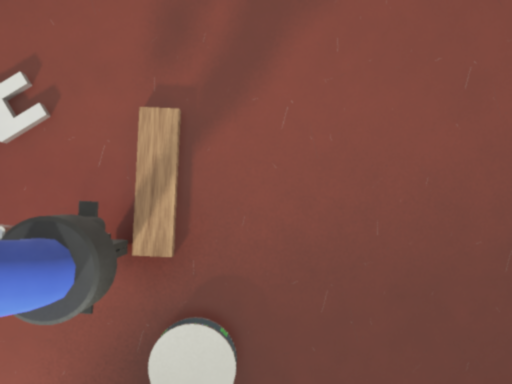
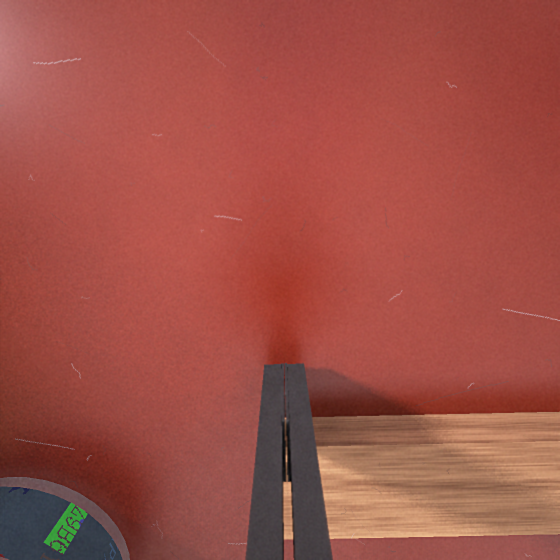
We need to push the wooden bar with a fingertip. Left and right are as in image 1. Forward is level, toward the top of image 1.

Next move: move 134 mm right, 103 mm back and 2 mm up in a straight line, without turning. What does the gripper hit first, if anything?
The wooden bar
